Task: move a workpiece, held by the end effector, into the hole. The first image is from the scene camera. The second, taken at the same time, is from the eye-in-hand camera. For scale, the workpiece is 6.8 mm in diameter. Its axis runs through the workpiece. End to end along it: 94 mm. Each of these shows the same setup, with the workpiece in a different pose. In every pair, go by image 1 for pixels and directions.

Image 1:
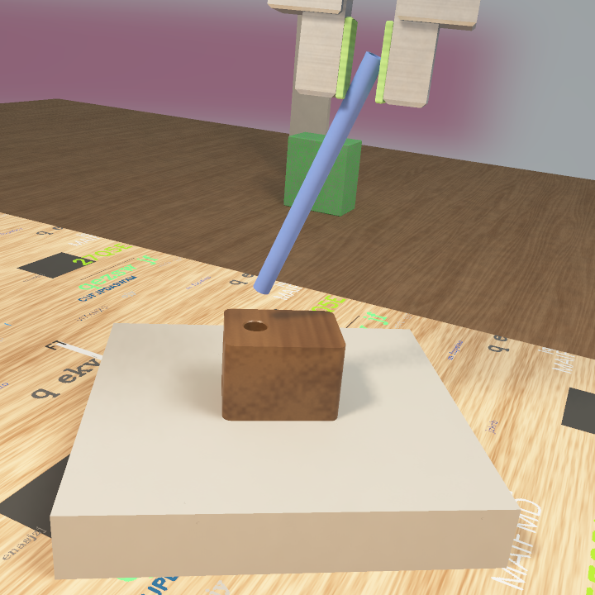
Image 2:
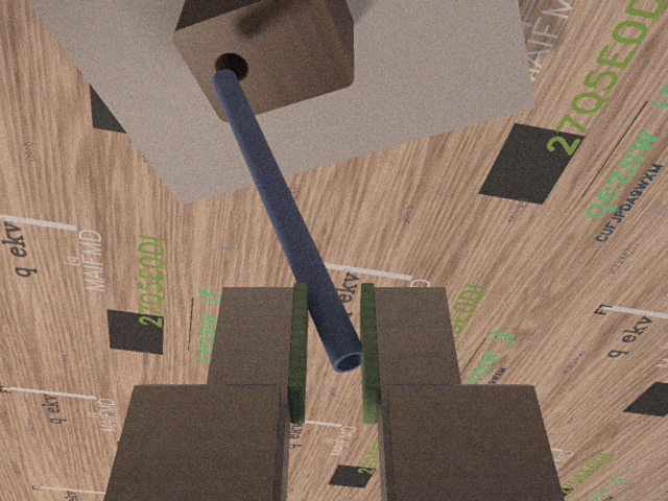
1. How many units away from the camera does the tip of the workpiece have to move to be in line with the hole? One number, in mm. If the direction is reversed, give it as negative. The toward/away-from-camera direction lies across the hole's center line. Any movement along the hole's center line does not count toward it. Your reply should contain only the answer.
-4
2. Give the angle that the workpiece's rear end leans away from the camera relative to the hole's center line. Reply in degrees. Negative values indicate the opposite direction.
-7
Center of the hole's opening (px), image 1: (255, 325)
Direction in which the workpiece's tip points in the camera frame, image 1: [-0.41, 0.80, 0.44]
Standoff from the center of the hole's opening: 13 mm

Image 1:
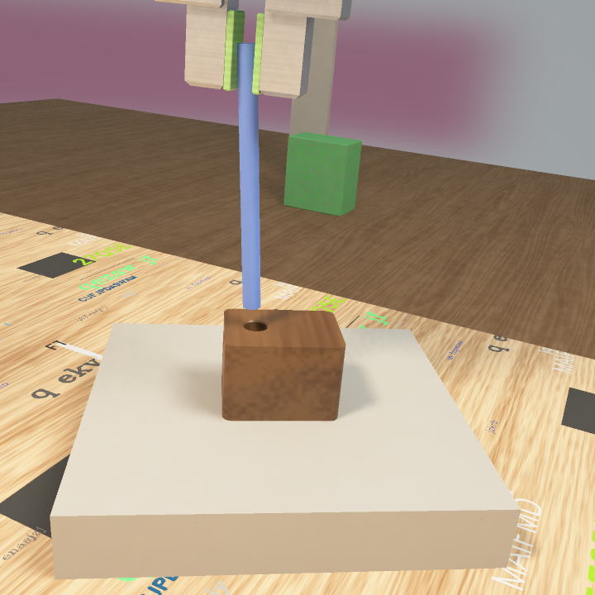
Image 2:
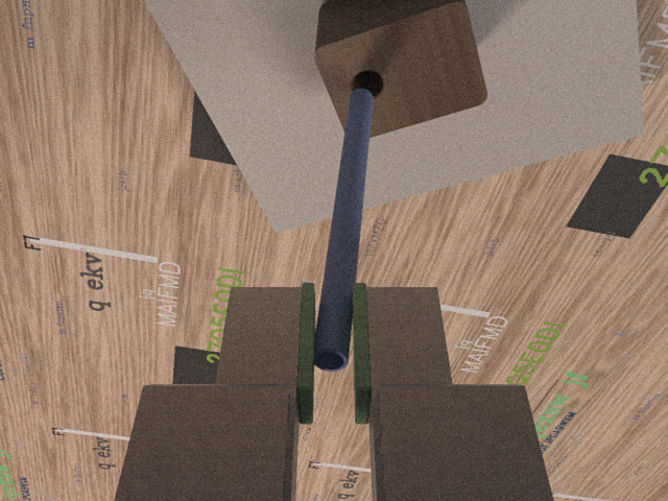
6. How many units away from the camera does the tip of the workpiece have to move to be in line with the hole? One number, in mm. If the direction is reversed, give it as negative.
0
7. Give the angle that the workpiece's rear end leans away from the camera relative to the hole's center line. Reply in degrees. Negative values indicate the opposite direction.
1
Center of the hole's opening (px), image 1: (255, 325)
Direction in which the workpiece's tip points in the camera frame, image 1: [-0.01, 0.93, 0.36]
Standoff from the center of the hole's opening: 8 mm
